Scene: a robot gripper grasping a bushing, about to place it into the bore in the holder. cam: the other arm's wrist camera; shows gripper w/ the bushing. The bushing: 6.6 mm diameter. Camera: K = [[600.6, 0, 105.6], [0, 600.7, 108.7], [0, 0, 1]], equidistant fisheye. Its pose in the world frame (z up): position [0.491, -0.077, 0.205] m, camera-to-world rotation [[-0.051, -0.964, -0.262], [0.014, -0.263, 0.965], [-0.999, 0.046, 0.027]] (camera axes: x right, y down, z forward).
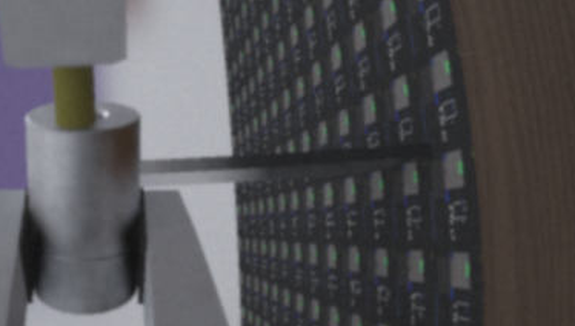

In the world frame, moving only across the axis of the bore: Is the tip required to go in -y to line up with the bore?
no
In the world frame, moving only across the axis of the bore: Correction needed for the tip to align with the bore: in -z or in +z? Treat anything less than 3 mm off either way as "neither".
neither
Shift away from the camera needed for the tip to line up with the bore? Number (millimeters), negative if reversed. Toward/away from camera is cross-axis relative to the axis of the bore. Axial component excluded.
5.7
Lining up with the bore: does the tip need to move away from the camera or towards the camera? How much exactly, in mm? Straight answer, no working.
away, 5.7 mm
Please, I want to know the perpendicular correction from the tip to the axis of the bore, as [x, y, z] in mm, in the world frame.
[0.0, 5.7, -0.9]
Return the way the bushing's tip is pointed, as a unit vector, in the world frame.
[-1.00, 0.02, 0.01]
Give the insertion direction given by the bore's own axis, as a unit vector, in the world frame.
[-1.00, 0.00, 0.05]
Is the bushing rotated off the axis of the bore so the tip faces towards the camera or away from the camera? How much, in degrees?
away, 1°
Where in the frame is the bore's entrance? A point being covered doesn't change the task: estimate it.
(83,114)
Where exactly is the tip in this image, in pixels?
(75,122)
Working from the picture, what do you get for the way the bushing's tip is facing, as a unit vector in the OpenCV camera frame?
[0.04, 0.96, 0.28]
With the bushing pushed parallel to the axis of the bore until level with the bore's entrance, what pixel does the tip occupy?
(76,123)
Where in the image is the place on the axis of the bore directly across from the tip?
(83,112)
